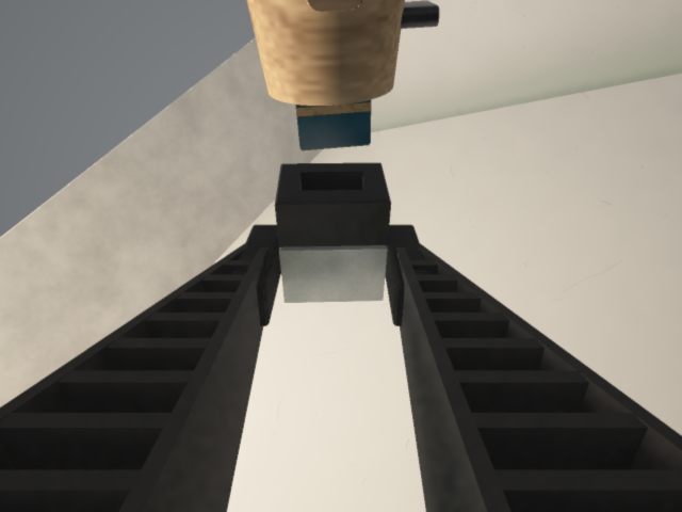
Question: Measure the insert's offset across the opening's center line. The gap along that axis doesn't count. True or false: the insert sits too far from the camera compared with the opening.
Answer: False
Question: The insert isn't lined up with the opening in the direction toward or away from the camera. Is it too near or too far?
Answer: Too near
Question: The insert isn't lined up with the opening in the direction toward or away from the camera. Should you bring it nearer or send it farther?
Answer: Farther
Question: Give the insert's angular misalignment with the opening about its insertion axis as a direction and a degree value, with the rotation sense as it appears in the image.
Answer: anticlockwise 4 deg
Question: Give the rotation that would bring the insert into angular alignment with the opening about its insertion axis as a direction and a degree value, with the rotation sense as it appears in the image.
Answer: clockwise 4 deg
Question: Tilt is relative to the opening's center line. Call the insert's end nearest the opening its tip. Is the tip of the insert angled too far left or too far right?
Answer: Too far right
